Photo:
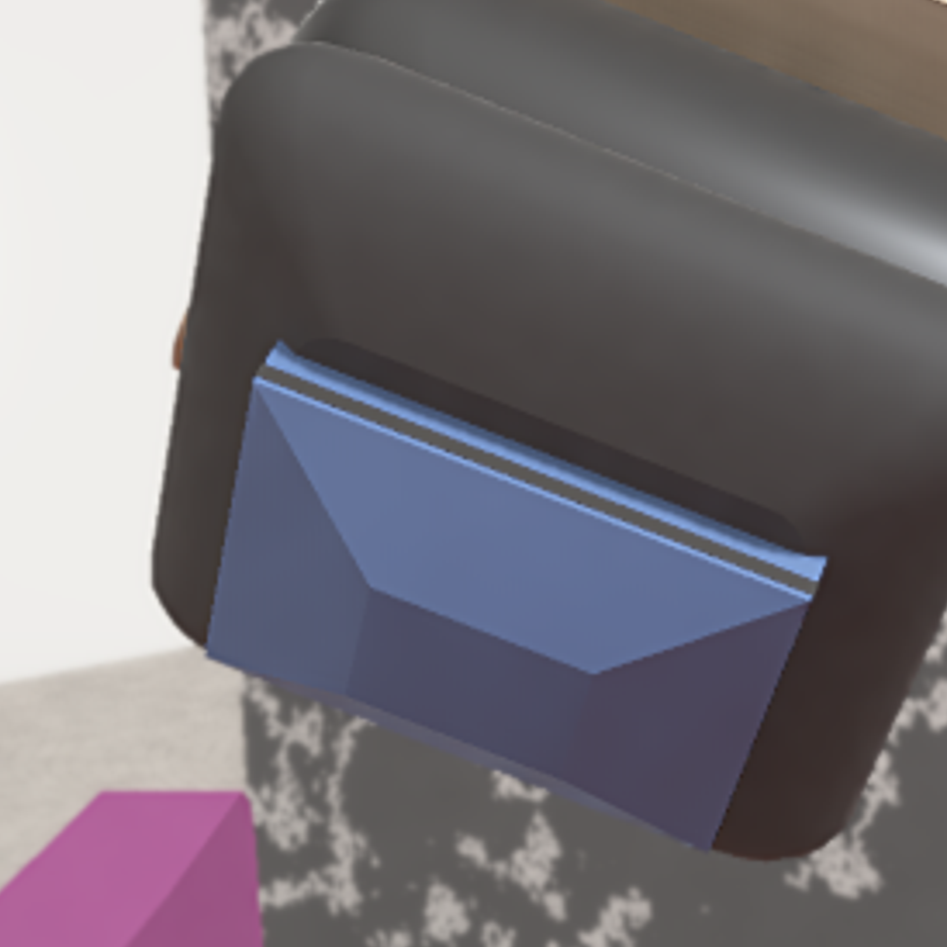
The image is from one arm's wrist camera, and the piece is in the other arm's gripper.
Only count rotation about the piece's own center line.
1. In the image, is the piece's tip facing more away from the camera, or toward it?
toward
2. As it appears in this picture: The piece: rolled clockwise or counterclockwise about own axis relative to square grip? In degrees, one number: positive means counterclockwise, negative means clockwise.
14
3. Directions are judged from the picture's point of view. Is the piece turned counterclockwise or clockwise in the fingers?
counterclockwise
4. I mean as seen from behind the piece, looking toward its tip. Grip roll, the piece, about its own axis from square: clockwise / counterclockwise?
clockwise
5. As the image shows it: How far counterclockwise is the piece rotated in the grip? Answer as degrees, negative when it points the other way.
14
